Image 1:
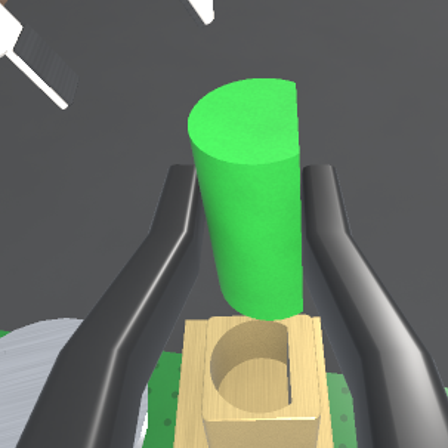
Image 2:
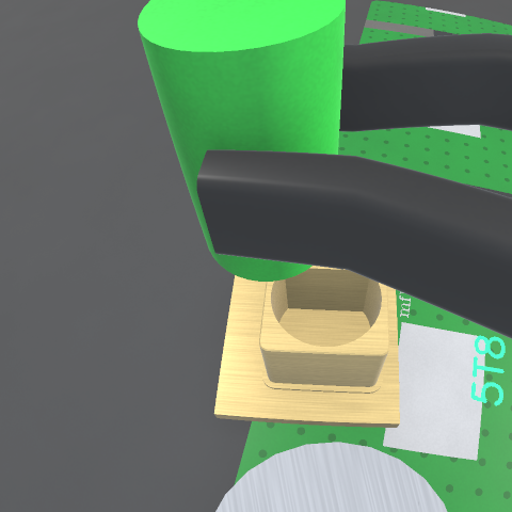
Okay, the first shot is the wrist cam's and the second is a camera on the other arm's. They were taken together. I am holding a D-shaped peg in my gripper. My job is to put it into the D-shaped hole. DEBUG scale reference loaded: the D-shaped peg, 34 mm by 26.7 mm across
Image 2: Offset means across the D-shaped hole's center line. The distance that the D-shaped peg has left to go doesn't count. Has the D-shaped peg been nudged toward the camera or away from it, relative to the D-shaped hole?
Away from it
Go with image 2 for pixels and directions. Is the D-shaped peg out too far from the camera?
Yes
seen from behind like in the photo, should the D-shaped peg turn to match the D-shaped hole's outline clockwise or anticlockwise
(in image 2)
anticlockwise
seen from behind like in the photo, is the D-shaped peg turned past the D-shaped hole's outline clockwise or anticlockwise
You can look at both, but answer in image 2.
clockwise
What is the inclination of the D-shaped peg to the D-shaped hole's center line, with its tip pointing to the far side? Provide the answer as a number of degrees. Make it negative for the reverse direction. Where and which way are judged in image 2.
3
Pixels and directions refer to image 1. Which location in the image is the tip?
[271, 275]
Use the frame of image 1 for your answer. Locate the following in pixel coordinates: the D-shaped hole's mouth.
[260, 363]
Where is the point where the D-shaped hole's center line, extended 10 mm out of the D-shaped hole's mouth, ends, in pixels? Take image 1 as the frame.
[259, 348]
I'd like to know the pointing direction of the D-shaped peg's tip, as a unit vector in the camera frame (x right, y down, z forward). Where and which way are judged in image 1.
[0.07, 0.70, 0.71]
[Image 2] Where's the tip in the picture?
[268, 225]
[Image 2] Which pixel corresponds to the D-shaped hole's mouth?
[326, 295]
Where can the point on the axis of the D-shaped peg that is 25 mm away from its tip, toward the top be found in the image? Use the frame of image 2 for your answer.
[260, 159]
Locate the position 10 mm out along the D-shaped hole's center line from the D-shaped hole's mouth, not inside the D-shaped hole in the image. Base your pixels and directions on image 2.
[327, 278]
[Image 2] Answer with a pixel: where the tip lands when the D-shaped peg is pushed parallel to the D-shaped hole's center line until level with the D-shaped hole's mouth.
[276, 281]
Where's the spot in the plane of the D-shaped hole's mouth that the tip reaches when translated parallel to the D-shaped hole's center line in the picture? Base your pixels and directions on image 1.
[271, 322]
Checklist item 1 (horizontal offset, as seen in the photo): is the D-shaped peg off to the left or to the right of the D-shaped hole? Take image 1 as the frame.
Right
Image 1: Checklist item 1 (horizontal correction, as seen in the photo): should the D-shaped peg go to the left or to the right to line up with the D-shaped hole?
Left
